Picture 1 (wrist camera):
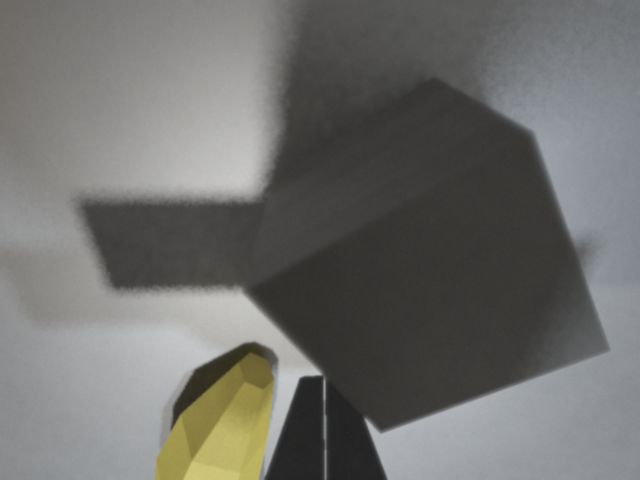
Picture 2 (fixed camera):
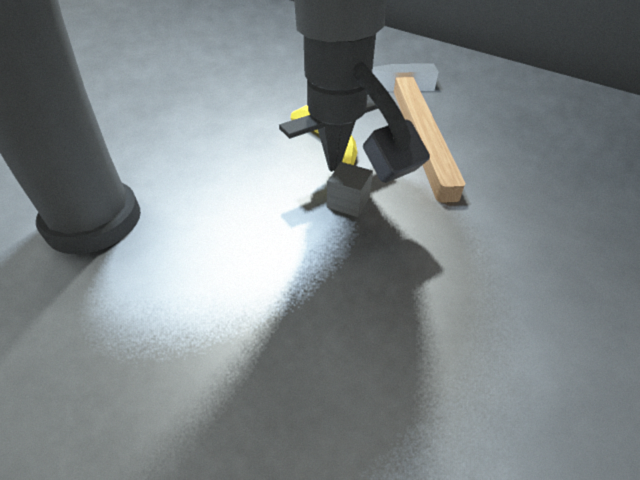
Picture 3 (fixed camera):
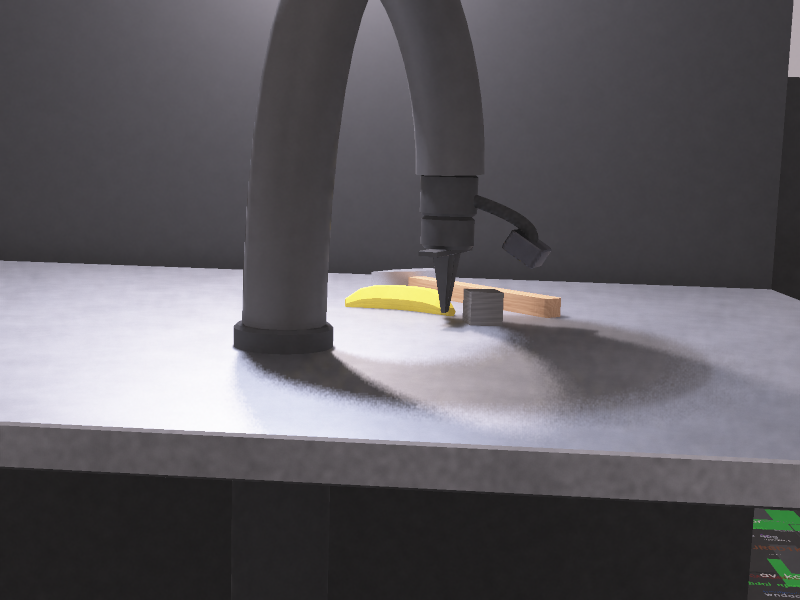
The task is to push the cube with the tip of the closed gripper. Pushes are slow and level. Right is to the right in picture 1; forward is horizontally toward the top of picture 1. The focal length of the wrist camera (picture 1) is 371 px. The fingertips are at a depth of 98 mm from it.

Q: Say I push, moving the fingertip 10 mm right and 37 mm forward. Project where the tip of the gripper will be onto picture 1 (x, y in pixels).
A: (373, 265)

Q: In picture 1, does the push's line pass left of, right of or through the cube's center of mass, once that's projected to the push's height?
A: Through it

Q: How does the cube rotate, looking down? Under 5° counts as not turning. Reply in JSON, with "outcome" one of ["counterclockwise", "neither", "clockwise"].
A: {"outcome": "neither"}
